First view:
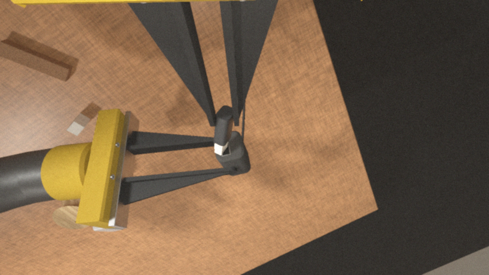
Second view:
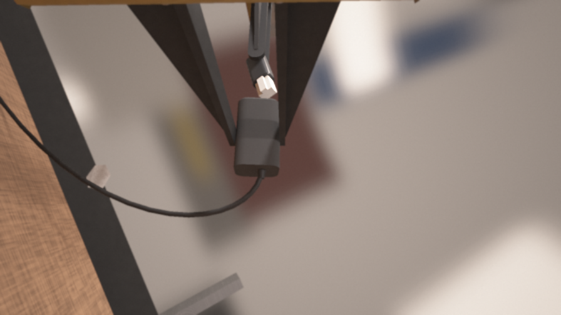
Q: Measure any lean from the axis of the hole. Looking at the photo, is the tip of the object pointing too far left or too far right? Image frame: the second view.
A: It's pointing too far right.
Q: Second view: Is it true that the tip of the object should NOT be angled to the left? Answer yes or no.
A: no
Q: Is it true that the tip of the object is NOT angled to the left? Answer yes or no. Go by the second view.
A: yes
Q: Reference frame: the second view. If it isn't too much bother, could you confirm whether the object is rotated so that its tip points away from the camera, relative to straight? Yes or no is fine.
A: No
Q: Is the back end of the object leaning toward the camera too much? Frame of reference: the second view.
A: No
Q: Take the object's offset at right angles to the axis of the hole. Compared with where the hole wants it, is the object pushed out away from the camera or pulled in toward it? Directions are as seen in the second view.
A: Pulled in
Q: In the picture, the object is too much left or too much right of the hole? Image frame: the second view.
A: Too much right
